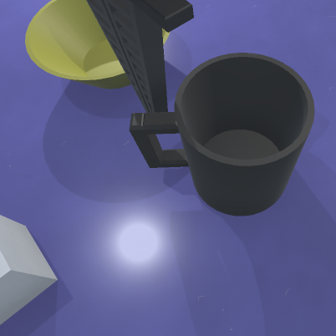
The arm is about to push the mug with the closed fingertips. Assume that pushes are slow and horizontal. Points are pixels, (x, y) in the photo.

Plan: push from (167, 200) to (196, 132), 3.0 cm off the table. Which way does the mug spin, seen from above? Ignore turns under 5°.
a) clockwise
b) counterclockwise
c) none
a
